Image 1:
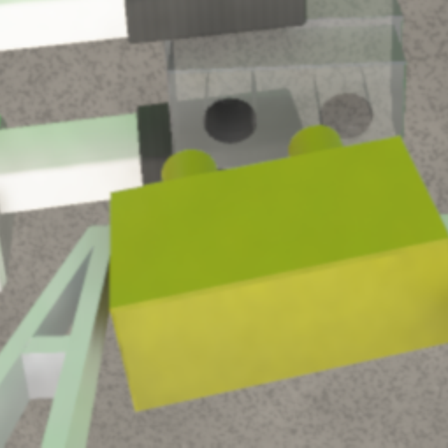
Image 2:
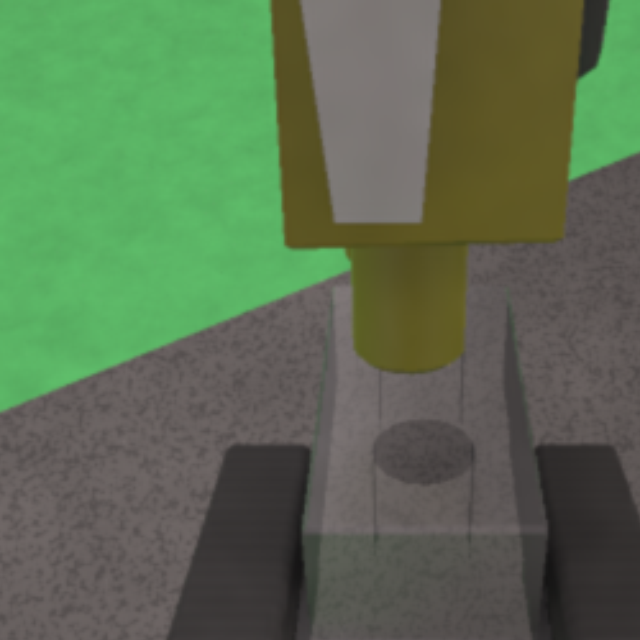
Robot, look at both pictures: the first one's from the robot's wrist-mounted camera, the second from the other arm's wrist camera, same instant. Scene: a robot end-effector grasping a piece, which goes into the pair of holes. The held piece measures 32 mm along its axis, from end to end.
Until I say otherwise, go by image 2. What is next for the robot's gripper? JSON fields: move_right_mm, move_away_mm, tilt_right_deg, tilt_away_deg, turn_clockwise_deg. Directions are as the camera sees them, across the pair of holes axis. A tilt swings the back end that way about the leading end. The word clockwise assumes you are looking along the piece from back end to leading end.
{"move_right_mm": 2.0, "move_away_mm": 5.8, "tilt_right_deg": 0, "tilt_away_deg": -7, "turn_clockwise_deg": 5}
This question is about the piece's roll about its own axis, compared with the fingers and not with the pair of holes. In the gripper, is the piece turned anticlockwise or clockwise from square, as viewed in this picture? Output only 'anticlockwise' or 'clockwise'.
anticlockwise
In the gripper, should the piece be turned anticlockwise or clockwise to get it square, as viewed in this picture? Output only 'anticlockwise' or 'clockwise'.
clockwise
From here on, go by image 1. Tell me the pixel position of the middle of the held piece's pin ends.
(252, 157)
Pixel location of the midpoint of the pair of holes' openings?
(288, 118)
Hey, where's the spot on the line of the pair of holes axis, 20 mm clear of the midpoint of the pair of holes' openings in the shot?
(294, 200)
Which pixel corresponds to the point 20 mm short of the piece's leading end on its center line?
(274, 252)
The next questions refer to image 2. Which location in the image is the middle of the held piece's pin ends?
(398, 300)
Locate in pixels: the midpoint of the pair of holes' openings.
(422, 386)
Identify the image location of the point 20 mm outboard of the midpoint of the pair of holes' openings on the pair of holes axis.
(424, 184)
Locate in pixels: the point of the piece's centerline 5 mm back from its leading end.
(398, 241)
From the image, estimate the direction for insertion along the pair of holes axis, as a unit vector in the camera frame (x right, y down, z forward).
[0.00, 0.81, 0.58]
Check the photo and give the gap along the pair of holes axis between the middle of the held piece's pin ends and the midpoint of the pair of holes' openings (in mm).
12.6
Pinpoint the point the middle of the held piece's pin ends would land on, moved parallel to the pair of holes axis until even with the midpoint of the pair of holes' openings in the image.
(399, 425)
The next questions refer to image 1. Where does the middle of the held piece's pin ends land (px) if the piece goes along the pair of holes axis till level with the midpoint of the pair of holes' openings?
(251, 109)
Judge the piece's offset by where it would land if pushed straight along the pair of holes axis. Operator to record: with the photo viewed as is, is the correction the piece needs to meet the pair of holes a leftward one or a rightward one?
Rightward
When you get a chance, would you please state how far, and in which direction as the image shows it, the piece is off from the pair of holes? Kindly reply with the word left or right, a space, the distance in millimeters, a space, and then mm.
left 5.8 mm
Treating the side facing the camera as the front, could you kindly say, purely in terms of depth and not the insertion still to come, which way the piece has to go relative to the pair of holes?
Toward the back
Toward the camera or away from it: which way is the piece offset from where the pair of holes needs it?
Toward
